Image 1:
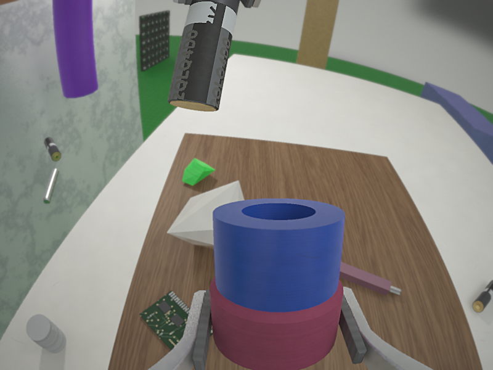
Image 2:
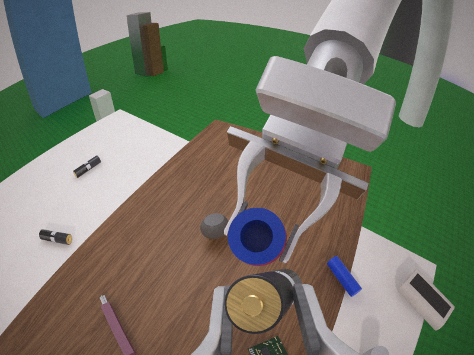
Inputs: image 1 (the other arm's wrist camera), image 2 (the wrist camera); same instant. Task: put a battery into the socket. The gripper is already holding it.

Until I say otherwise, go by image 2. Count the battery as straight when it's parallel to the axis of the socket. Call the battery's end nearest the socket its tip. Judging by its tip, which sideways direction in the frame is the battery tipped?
Right
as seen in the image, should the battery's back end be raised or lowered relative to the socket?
it should be lowered.
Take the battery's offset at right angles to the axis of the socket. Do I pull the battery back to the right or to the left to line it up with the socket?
left
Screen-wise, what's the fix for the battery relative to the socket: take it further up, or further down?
Take it further up on the screen.
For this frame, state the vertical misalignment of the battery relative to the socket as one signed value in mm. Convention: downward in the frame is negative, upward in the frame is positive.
-22.7 mm
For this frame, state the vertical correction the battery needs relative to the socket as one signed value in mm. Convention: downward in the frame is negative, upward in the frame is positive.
+22.7 mm
